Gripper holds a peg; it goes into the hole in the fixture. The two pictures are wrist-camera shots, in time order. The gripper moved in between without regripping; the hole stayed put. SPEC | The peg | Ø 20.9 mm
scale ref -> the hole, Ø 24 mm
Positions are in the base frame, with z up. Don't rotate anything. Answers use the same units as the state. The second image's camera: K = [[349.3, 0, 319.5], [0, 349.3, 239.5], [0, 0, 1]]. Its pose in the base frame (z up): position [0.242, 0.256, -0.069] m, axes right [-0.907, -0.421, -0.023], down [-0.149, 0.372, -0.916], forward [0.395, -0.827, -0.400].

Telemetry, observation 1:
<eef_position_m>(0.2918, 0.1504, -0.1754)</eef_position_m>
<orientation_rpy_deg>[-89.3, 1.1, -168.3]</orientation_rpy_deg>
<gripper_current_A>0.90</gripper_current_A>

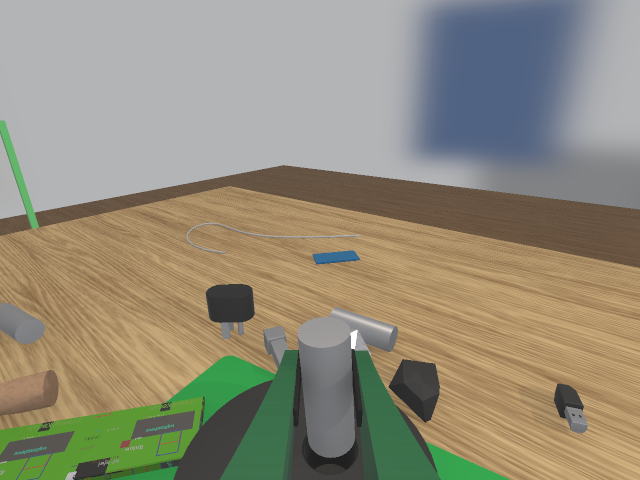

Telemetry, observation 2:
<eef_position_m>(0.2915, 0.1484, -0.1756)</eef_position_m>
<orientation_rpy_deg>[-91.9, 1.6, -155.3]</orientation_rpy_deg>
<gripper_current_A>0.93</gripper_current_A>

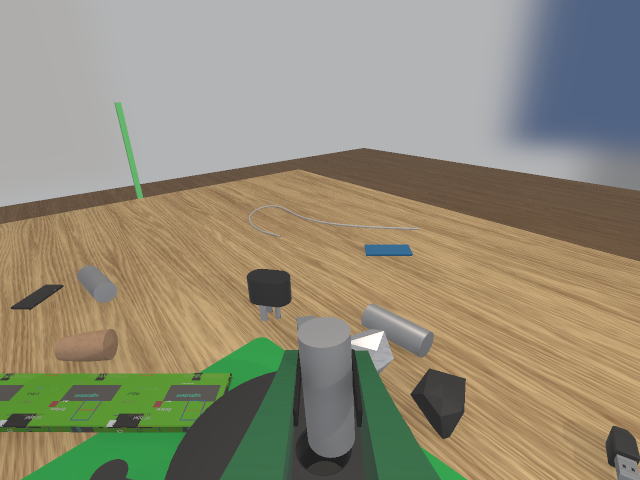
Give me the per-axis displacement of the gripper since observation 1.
(-0.0003, -0.0020, -0.0002)
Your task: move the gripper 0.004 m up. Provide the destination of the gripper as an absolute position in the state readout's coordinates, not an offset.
(0.2915, 0.1484, -0.1716)
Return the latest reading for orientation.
[-91.9, 1.6, -155.3]
